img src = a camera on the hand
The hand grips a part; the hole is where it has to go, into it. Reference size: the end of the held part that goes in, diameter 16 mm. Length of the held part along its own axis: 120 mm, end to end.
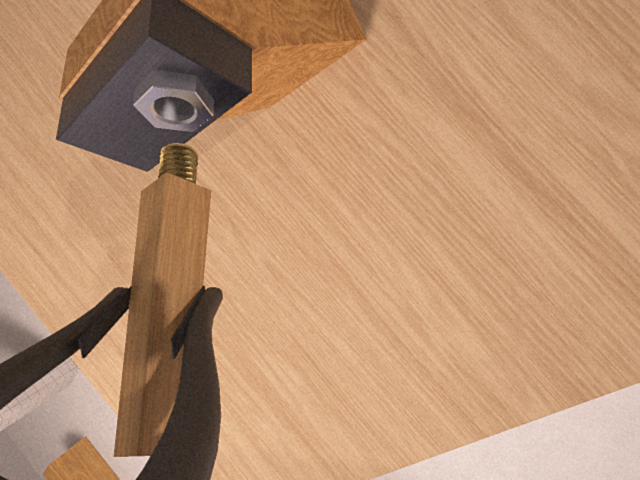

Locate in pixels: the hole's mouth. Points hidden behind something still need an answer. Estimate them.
x=174, y=111
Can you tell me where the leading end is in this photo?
x=180, y=152
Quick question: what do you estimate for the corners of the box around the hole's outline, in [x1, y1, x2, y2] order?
[153, 98, 194, 123]
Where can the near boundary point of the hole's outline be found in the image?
x=174, y=98
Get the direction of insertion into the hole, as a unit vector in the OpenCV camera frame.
[-0.05, -0.93, 0.35]
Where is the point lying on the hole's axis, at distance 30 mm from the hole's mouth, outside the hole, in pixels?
x=169, y=174
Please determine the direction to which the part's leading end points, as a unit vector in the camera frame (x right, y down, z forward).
[-0.04, -0.92, 0.39]
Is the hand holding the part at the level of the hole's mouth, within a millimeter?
no
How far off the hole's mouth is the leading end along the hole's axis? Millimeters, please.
11.9 mm
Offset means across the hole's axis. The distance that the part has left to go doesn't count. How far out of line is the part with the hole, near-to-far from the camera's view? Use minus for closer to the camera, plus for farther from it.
+13.0 mm
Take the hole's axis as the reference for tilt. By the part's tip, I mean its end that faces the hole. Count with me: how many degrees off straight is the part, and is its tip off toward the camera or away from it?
2 degrees, away from the camera.
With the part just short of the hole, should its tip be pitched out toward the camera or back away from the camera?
Out toward the camera
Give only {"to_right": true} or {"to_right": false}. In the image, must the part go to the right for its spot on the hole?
{"to_right": false}
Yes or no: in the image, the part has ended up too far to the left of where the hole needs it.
No
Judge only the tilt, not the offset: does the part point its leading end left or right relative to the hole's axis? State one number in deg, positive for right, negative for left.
2
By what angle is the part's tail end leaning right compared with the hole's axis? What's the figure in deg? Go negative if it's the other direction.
-2
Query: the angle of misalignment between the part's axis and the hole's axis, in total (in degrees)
3°
